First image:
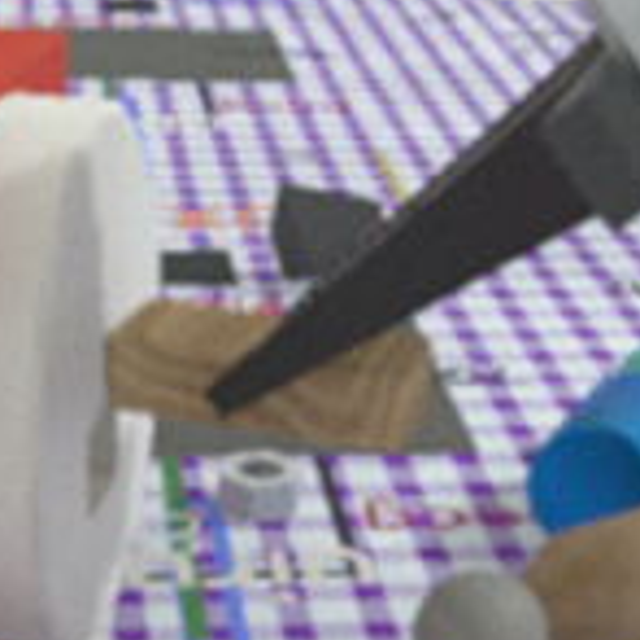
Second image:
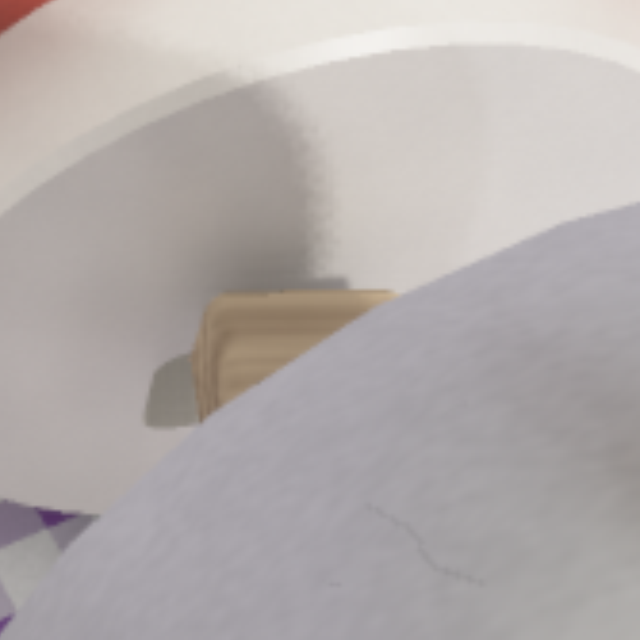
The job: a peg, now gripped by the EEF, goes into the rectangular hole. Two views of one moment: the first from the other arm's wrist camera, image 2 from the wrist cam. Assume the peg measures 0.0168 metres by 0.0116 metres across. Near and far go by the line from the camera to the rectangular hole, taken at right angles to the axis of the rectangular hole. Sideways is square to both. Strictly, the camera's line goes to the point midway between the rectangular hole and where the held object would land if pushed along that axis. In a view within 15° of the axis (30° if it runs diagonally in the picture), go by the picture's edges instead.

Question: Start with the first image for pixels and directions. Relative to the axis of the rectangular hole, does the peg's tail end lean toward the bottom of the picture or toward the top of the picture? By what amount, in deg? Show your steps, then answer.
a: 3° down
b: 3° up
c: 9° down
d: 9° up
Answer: Tip at (124, 352)
30 mm back along its center line: (336, 382)
If it were straight, that would be at (342, 371)
The difference has a component of 12.4 px toward the bottom of the picture
At about 7.6 px/mm, that's 12.4 / 7.6 = 1.6 mm
Its tail end leans asin(1.6 / 30) = 3° that way, so its tip points toward the top of the picture
Final answer: a
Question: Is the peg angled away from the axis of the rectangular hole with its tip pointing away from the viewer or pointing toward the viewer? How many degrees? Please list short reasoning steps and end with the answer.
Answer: If it were straight, the peg would be seen about 78° from end-on
It's seen about 70° from end-on
Its tail end leans 78 - 70 = 8° toward the viewer, so its tip points away from the viewer
Final answer: Away, 8°
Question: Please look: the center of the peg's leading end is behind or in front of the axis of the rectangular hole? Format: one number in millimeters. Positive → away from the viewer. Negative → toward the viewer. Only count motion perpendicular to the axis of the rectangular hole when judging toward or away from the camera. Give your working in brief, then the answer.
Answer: The first image: tip at (124, 352), rectangular hole at (102, 455)
The second image: tip at (294, 320), rectangular hole at (246, 382)
Let g be the gap along the axis, d the offset away from the first image's camera, and s the offset downward in the first image
s ≈ -14.3 mm
In the first image it looks 1.9 mm out along the axis: 0.98 g + 0.21 d + 0.01 s = 1.9
In the second image it looks 5.4 mm across the axis (right is positive): 0.75 d - 0.66 s = 5.4
Solving: g = 3.2 mm, d = -5.4 mm
Final answer: -5.4
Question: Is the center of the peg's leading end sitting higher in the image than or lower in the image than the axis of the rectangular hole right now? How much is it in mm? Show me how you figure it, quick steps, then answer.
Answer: Tip at (124, 352), rectangular hole at (102, 455)
Gap along the axis ≈ 3.2 mm
Pushed straight in, it lands at (102, 350)
Its miss has a component of 104.8 px toward the top of the picture
Scale that way ≈ 7.33 px/mm
Offset = 104.8 / 7.33 = 14.3 mm
Final answer: Higher, 14.3 mm
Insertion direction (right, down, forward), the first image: [-0.99, -0.11, 0.12]
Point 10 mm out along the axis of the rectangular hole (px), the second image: (277, 474)
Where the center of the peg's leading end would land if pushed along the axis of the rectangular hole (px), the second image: (283, 290)
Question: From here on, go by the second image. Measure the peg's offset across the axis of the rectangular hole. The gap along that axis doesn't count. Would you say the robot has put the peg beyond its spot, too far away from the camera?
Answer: No
